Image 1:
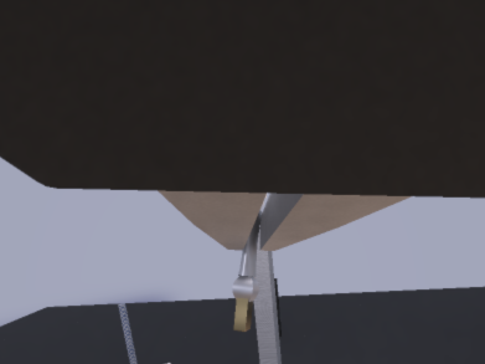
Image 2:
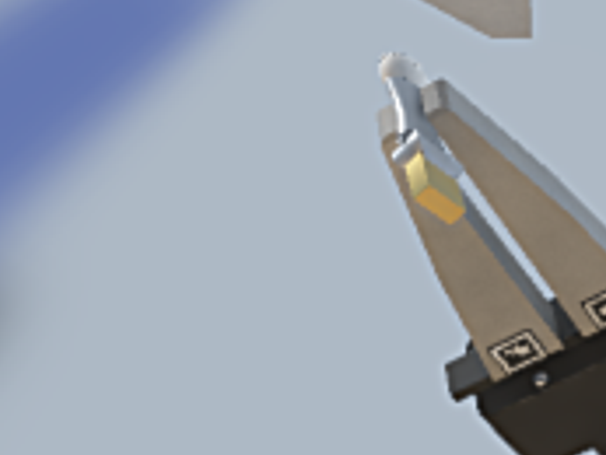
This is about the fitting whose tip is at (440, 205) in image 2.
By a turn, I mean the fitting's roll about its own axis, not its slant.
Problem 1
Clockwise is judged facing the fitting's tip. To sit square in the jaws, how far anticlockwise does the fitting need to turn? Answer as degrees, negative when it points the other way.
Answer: -16
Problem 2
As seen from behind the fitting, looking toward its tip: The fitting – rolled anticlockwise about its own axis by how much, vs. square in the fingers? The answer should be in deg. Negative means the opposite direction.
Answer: -16
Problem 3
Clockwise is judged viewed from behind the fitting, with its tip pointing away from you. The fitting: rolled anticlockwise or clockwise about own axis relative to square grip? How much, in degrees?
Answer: 16° clockwise
